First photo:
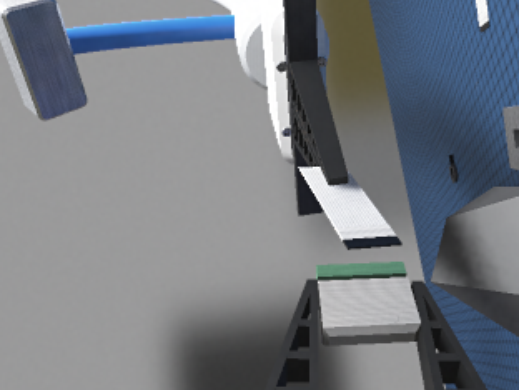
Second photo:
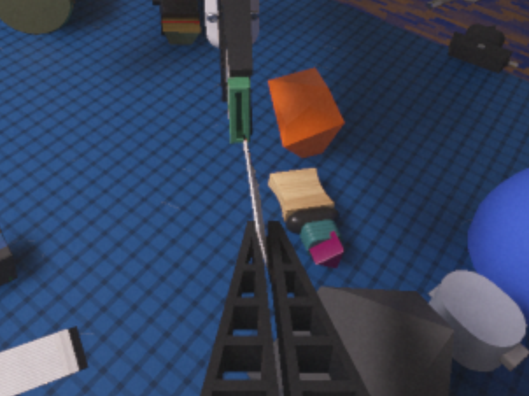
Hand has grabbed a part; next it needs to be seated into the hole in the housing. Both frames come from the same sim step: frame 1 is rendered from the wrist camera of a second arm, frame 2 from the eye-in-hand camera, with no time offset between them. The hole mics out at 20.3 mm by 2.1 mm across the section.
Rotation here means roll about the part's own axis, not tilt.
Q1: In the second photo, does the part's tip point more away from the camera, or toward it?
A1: Away
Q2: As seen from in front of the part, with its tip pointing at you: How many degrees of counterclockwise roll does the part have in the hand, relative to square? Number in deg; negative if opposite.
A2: -14
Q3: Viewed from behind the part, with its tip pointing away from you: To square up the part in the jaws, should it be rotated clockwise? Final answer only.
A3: Yes
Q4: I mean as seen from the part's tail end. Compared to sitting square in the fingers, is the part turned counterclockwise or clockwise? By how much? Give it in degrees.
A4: 14 degrees counterclockwise
